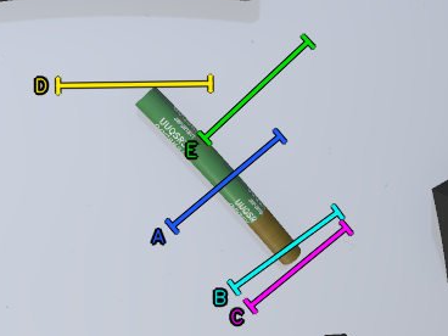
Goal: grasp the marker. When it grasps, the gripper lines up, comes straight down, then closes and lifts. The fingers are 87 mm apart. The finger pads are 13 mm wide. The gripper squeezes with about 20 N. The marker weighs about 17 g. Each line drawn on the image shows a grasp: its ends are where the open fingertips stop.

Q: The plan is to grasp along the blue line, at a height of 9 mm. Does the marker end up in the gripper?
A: Yes.
